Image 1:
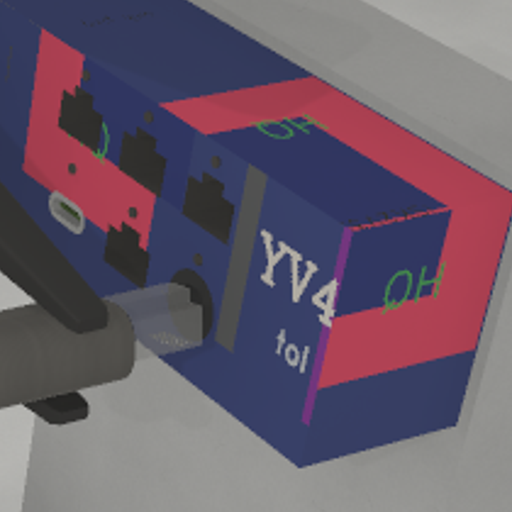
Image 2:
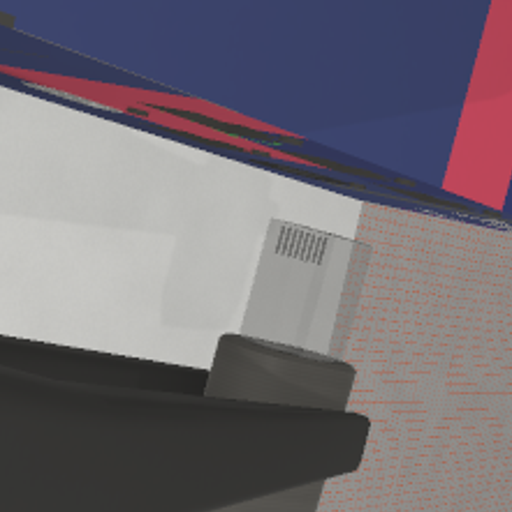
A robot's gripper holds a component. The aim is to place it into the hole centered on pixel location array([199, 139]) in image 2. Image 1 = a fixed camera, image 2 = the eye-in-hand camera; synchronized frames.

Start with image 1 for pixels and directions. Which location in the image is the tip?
(181, 317)

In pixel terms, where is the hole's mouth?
(126, 257)

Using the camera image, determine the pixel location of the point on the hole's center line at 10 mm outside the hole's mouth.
(78, 267)

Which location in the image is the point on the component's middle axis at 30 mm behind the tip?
(26, 353)

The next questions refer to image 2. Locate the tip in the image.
(322, 232)

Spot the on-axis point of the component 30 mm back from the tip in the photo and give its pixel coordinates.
(258, 464)

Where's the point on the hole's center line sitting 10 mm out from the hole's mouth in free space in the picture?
(178, 231)

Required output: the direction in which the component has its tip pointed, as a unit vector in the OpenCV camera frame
[0.26, -0.95, -0.15]

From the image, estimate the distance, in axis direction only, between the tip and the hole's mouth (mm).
6.1 mm

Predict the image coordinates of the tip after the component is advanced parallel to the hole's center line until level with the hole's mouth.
(335, 182)

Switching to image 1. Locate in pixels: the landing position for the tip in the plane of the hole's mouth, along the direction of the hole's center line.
(211, 310)

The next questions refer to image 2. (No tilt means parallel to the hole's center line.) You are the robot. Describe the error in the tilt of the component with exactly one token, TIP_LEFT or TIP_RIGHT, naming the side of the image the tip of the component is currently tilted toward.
TIP_RIGHT

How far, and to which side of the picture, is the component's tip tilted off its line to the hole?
2° to the right

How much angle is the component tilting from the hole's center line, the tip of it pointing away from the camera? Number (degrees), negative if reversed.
0

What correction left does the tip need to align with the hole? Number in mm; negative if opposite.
16.1

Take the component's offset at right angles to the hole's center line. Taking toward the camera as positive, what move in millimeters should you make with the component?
17.3 mm

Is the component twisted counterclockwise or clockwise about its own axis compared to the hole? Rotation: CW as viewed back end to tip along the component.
counterclockwise

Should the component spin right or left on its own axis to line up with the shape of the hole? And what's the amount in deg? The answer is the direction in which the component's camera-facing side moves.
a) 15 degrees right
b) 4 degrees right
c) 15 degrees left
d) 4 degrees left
a

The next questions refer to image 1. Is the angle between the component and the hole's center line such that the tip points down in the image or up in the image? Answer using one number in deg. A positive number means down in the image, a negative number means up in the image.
0

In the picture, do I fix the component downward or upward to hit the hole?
Fix it upward in the picture.

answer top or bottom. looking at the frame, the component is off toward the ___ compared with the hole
bottom
